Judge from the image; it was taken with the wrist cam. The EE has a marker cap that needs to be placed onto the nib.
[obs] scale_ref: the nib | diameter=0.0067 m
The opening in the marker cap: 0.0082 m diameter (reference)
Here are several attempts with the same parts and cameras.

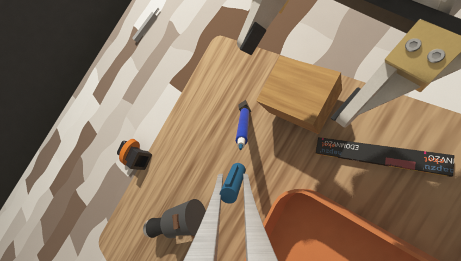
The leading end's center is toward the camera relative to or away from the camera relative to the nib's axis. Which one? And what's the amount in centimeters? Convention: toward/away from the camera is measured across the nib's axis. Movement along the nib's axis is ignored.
Away, 0.37 cm

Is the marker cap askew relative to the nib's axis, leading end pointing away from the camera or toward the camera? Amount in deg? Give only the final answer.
Away, 5 degrees
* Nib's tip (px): (240, 149)

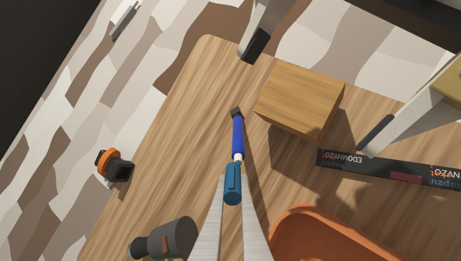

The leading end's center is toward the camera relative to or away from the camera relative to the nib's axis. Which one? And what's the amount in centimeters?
Toward, 0.01 cm

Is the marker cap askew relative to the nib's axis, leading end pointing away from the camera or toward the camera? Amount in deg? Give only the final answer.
Away, 3 degrees
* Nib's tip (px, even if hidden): (238, 168)

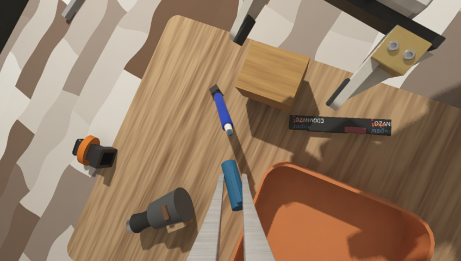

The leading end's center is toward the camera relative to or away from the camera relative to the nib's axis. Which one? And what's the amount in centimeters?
Toward, 0.20 cm

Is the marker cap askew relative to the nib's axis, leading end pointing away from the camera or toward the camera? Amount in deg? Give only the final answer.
Toward, 21 degrees
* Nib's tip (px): (230, 135)

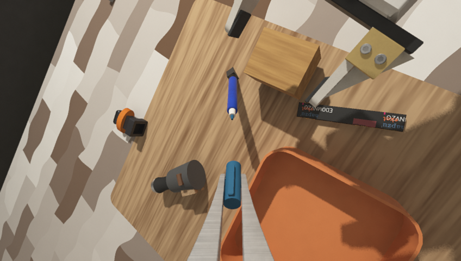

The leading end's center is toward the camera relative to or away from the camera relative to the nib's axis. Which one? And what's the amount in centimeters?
Toward, 0.03 cm

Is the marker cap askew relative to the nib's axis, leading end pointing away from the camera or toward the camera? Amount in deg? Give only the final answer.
Away, 3 degrees
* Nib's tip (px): (232, 119)

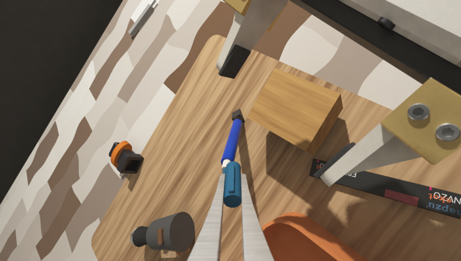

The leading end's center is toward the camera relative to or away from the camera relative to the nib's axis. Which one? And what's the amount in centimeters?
Toward, 0.97 cm
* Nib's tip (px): (224, 174)

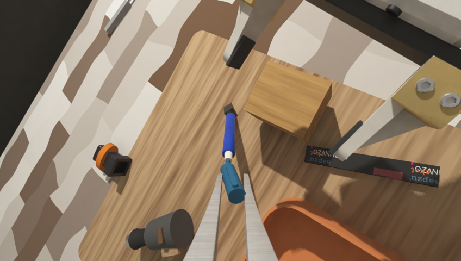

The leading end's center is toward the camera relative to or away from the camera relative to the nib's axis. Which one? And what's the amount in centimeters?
Toward, 0.30 cm

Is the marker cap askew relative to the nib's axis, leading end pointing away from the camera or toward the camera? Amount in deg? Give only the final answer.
Away, 10 degrees
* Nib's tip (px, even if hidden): (227, 165)

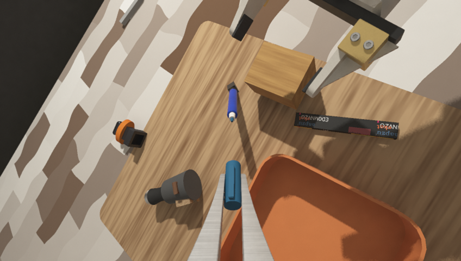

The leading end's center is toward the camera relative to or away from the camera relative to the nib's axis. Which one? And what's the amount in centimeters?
Away, 0.32 cm

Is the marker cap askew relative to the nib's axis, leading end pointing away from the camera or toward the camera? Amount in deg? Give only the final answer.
Toward, 11 degrees
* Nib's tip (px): (231, 121)

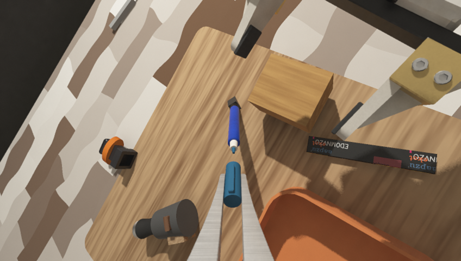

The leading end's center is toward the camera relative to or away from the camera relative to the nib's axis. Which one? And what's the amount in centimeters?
0.00 cm

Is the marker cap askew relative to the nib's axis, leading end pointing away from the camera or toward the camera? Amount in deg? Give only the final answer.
0 degrees
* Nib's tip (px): (233, 152)
